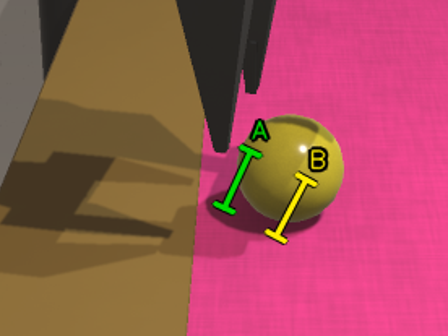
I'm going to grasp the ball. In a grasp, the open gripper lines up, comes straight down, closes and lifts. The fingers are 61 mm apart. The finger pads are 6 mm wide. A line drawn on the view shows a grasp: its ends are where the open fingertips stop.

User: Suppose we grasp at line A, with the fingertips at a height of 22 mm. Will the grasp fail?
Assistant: Yes
